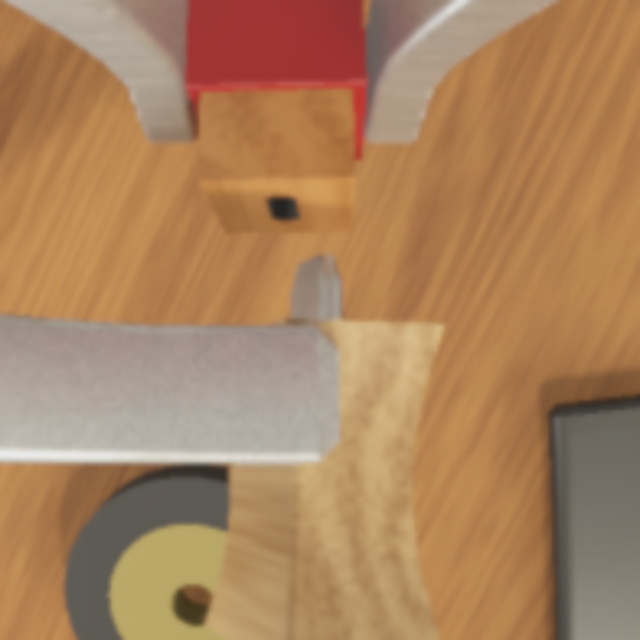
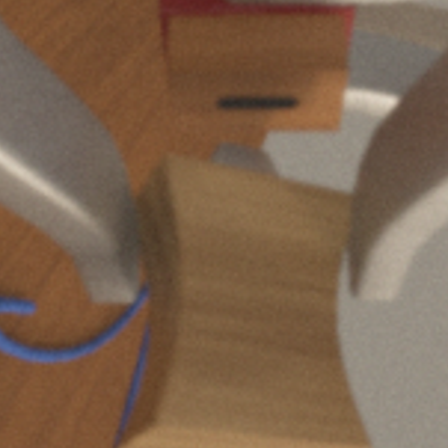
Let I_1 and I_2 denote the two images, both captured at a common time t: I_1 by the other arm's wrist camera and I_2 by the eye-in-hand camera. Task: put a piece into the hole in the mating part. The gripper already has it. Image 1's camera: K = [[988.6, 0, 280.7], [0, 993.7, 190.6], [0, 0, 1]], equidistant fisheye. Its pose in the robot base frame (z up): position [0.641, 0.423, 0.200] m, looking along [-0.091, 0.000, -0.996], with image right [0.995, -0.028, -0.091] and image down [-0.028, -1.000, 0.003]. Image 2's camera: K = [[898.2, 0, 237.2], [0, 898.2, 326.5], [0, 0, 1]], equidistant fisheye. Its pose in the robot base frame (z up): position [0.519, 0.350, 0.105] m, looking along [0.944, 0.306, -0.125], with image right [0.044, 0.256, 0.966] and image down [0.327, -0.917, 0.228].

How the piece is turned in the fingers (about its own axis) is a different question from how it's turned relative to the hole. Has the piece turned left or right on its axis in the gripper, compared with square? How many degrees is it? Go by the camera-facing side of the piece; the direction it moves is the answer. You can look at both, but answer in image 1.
23° right
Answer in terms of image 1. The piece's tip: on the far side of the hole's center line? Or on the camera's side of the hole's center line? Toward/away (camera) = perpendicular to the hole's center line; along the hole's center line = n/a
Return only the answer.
far side
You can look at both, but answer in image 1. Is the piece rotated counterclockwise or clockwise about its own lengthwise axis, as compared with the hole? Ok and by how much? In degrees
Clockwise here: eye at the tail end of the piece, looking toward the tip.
23° clockwise
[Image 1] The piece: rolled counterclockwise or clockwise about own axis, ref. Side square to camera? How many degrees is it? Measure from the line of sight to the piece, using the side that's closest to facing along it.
22° clockwise
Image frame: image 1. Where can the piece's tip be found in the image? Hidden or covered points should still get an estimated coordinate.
(315, 260)
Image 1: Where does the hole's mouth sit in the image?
(283, 208)
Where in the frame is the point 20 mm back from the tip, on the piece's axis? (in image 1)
(316, 429)
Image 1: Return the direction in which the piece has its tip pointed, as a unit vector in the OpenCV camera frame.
[0.00, -0.97, 0.25]
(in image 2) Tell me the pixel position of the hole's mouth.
(257, 103)
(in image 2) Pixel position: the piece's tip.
(242, 149)
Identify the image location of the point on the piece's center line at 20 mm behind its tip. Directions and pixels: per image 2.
(242, 273)
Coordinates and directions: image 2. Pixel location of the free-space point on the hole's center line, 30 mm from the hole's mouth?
(262, 292)
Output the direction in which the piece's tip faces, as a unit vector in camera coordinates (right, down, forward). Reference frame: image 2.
[0.01, -0.94, 0.33]
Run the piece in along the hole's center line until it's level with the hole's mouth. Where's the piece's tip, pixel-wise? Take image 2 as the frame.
(242, 116)
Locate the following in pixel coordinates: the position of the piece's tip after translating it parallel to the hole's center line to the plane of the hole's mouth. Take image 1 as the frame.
(315, 212)
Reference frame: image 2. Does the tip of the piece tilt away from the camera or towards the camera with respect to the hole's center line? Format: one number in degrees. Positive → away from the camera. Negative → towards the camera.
0
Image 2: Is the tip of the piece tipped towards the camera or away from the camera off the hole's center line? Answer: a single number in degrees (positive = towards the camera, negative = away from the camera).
0
